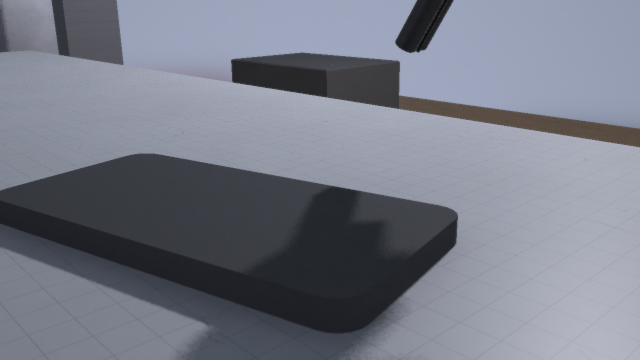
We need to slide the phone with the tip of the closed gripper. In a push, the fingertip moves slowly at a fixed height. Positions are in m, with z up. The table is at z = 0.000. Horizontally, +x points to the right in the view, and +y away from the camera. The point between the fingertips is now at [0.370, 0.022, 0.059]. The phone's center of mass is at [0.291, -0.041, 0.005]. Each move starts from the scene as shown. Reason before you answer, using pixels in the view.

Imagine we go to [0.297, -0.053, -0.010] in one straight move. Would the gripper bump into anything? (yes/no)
Path of the gripper's tip: [410, 46] to [226, 265]
Height above the table: 0.059 m to -0.010 m
After 0.086 m, a finger hits the phone at [301, 193].
Answer: yes

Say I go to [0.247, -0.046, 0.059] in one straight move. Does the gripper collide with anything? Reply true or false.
Path of the gripper's tip: [410, 46] to [66, 68]
Height above the table: 0.059 m to 0.059 m
Nothing is in the way.
Answer: false

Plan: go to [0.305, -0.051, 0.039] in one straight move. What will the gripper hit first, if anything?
Path of the gripper's tip: [410, 46] to [242, 127]
Height above the table: 0.059 m to 0.039 m
Nothing is in the way.
Answer: Nothing

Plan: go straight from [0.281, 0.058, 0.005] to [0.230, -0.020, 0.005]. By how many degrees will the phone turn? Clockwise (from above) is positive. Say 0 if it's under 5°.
Center of mass: [211, 214]
Path: [224, 148] to [67, 197]
Looking along the push, its line passes 0.062 m right of the center of mass.
Pushing on the right turns it counterclockwise.
Answer: -33

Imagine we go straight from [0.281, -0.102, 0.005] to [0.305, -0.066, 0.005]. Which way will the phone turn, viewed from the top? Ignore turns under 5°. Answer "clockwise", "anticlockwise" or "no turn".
Center of mass: [211, 214]
Path: [134, 295] to [240, 241]
Looking along the push, its line passes 0.026 m right of the center of mass.
Pushing on the right turns it counterclockwise.
Answer: anticlockwise

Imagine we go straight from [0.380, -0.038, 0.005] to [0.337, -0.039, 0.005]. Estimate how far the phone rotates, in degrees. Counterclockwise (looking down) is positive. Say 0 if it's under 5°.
Center of mass: [211, 214]
Path: [455, 207] to [339, 210]
Looking along the push, its line passes 0.001 m right of the center of mass.
The fingertip meets that side 56° from head-on, so it slides along it, and the force ends up left of the center of mass.
That turns it clockwise.
Answer: -13

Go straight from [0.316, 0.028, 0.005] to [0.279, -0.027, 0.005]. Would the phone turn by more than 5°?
Center of mass: [211, 214]
Path: [288, 163] to [187, 203]
Looking along the push, its line passes 0.017 m right of the center of mass.
Pushing on the right turns it counterclockwise.
Answer: Yes.

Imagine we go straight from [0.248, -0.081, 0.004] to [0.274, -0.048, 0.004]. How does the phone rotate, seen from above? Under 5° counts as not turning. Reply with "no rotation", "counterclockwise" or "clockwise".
Center of mass: [211, 214]
Path: [44, 266] to [161, 224]
Looking along the push, its line passes 0.009 m left of the center of mass.
Pushing on the left turns it clockwise.
Answer: clockwise
